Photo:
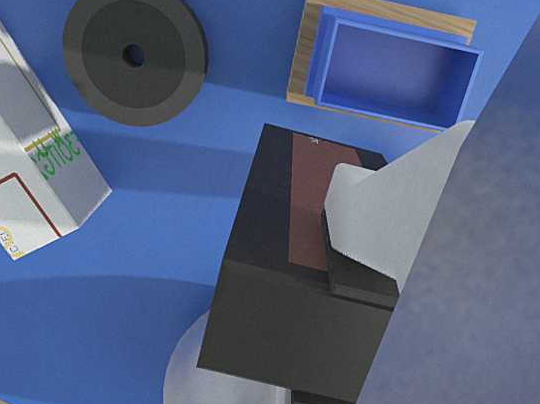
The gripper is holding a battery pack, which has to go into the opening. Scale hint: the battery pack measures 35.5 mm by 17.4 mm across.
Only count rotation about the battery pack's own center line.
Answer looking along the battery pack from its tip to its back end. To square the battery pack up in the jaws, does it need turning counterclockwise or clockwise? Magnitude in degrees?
0 degrees
